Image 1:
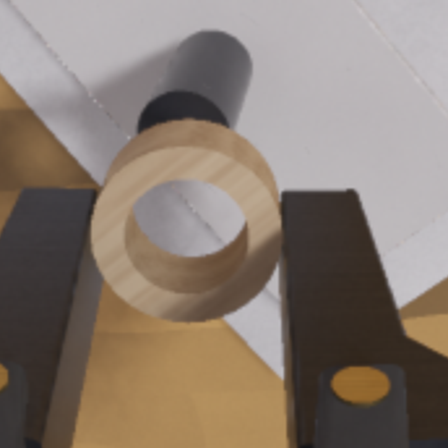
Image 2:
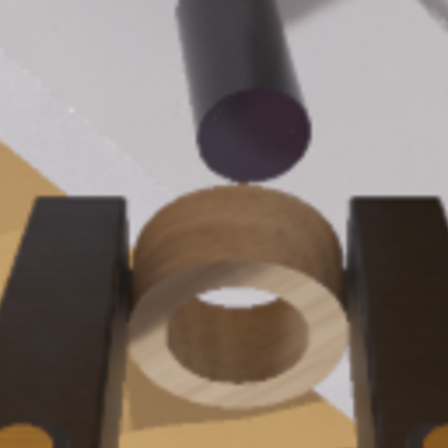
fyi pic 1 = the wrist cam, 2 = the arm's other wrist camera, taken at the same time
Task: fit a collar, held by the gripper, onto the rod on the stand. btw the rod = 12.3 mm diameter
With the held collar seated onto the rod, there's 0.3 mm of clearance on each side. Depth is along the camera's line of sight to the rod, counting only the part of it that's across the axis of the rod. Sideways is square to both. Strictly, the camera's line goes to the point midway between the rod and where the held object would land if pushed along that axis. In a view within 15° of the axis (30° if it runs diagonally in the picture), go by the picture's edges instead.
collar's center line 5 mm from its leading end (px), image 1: [188, 220]
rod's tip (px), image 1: [183, 135]
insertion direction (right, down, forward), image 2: [-0.12, -0.56, 0.82]

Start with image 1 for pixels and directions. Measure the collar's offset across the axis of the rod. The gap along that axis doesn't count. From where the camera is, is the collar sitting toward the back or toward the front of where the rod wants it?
front

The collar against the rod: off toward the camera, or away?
toward the camera
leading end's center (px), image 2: [237, 259]
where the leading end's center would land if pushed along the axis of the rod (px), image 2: [215, 140]
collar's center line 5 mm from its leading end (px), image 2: [237, 298]

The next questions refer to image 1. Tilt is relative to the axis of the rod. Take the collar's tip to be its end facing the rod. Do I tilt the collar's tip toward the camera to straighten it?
Yes.

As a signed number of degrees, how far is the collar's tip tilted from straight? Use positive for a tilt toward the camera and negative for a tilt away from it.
-7.4°
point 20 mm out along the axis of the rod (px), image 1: [153, 203]
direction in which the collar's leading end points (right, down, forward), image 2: [0.00, -0.63, 0.77]
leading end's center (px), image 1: [190, 203]
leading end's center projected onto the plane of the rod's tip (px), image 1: [215, 136]
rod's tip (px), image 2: [254, 136]

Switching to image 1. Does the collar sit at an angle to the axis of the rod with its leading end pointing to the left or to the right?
left

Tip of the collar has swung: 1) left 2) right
1

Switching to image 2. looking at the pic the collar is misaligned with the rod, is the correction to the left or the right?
to the right

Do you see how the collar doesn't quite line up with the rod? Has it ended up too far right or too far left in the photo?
It's ended up too far left.
